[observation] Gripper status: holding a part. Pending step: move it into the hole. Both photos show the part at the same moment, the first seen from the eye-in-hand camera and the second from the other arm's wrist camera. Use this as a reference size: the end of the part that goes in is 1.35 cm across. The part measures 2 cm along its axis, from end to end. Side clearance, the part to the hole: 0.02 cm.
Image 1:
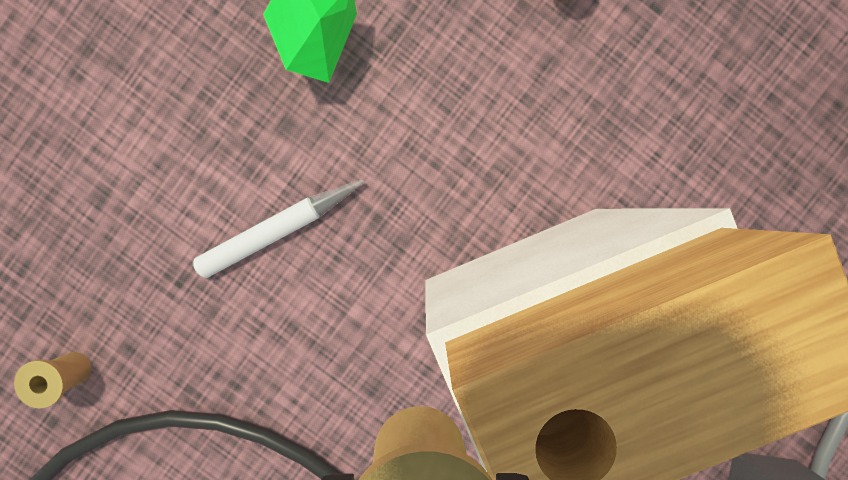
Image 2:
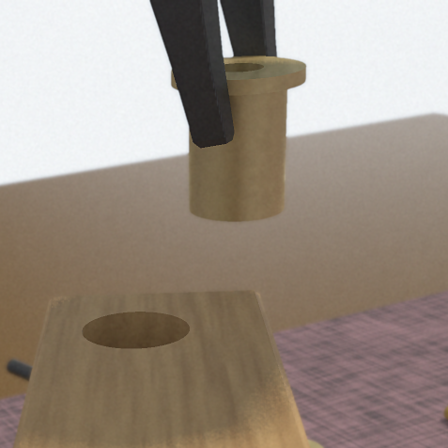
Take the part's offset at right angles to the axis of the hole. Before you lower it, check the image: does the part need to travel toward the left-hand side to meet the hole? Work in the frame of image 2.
Yes

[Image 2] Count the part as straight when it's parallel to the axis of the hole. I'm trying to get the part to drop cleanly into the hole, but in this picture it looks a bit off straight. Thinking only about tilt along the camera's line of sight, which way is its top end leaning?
Toward the camera

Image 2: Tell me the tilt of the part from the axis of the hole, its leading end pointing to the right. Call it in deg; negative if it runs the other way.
0

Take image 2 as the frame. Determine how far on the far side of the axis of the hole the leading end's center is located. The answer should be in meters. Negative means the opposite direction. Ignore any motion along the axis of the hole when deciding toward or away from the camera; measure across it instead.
0.0233

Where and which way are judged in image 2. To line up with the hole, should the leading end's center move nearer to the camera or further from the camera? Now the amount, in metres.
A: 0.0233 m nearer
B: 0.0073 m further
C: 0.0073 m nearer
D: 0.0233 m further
A

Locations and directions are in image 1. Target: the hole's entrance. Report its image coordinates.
(576, 448)

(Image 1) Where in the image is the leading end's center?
(419, 450)

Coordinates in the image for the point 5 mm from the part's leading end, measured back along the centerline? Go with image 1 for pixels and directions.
(420, 466)

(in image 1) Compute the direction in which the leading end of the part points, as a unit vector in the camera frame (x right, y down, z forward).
[-0.04, -0.04, 1.00]

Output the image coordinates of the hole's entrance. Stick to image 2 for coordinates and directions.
(135, 329)

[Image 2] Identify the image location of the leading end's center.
(236, 207)

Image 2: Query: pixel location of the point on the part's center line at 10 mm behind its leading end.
(236, 138)

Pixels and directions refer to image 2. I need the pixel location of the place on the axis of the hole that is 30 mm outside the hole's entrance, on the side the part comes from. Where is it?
(127, 93)

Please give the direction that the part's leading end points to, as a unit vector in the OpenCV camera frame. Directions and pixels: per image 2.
[0.07, 0.92, 0.39]

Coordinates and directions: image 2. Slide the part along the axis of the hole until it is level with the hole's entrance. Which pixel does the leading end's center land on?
(235, 273)

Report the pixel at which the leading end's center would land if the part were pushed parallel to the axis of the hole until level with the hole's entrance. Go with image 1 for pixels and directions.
(419, 422)
